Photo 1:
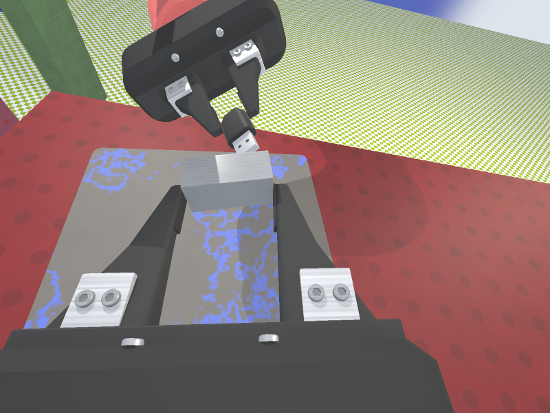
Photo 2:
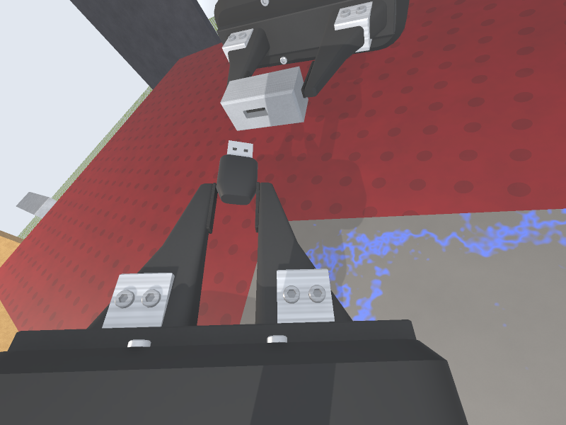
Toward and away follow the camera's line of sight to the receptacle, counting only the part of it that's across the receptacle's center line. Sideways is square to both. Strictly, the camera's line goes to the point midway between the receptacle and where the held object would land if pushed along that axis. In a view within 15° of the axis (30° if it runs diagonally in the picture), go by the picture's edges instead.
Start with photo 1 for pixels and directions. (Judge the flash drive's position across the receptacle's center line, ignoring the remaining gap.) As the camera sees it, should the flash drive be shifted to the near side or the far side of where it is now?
the near side
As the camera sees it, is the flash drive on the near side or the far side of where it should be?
the far side
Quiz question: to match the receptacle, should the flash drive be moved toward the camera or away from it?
Toward it
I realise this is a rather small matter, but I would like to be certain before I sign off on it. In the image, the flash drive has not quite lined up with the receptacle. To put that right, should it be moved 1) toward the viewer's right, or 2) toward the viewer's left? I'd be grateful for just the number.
2
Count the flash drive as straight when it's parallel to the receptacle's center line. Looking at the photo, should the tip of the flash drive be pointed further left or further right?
It should be pointed further left.
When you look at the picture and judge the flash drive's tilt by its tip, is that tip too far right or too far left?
The tip is too far right.
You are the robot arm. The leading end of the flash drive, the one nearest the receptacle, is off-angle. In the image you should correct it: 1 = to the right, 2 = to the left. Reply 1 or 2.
2
